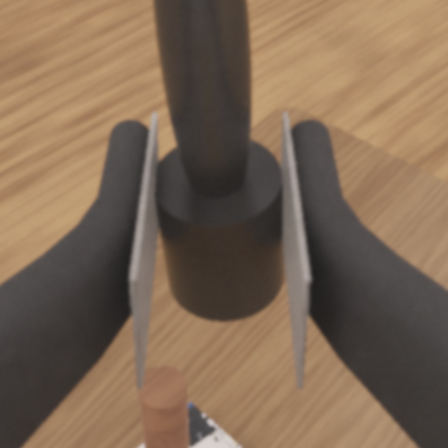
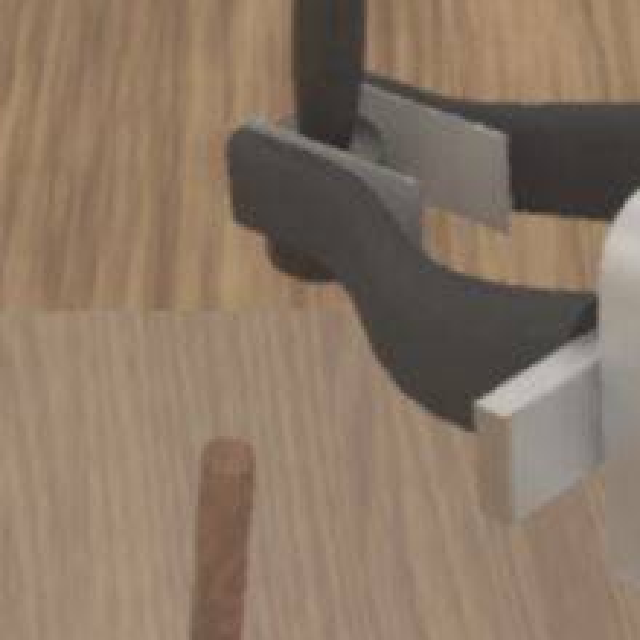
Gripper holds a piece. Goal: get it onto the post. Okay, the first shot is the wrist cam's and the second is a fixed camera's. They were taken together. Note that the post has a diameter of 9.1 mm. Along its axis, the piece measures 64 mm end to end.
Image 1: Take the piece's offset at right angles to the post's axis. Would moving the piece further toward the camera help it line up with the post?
No
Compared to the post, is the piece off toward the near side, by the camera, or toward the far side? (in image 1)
Toward the near side, 6.7 mm.
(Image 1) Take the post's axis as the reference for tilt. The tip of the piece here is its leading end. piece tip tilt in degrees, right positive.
4
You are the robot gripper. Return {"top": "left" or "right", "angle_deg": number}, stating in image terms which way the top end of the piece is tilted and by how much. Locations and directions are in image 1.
{"top": "left", "angle_deg": 4}
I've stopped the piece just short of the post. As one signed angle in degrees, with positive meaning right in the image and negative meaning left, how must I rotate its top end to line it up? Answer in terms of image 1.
4°
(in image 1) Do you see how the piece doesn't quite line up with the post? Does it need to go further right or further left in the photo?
It needs to go further left.
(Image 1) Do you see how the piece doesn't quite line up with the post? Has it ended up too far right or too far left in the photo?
It's ended up too far right.
